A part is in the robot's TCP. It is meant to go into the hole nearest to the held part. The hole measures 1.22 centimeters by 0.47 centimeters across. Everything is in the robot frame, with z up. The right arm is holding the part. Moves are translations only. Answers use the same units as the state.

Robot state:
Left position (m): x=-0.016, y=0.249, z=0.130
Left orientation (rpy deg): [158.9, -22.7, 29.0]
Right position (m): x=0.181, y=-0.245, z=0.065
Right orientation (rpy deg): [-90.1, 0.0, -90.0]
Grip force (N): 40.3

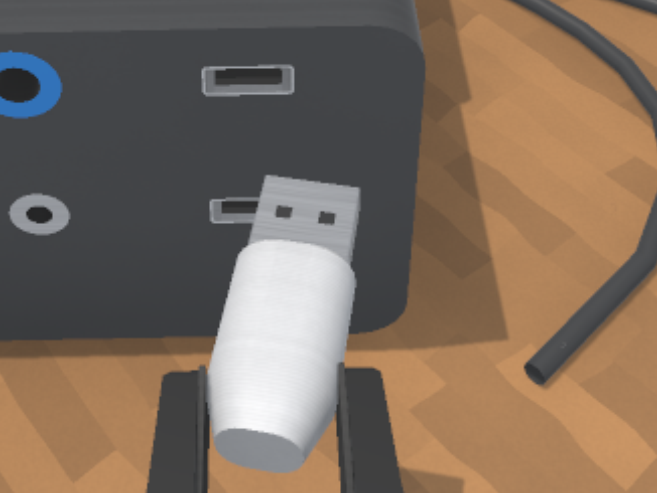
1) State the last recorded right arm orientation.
[-90.1, 0.0, -90.0]
